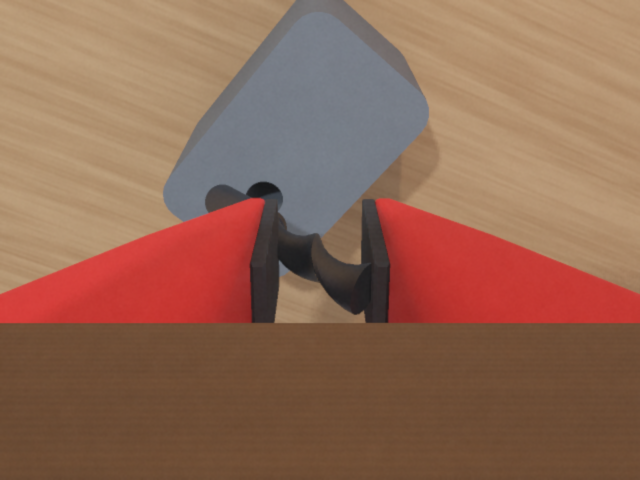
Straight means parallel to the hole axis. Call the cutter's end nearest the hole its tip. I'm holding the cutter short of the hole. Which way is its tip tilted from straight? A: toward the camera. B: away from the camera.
B

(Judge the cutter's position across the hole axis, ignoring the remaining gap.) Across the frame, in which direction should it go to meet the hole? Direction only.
right

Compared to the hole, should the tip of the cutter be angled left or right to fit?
Right.

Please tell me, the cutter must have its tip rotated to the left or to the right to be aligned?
To the right.
